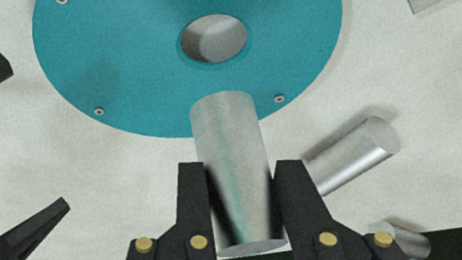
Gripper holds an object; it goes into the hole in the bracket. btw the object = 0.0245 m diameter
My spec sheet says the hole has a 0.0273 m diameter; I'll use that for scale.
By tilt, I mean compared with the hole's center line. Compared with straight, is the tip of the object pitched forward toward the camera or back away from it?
The tip is pitched forward toward the camera.

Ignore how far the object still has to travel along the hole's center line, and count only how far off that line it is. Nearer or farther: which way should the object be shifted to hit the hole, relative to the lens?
Nearer

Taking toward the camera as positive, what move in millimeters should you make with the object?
4.1 mm

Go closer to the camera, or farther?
Closer.

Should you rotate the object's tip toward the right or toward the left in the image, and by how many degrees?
Toward the right, 5°

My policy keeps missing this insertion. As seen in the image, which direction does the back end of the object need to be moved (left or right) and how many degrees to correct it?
Left, 5 degrees
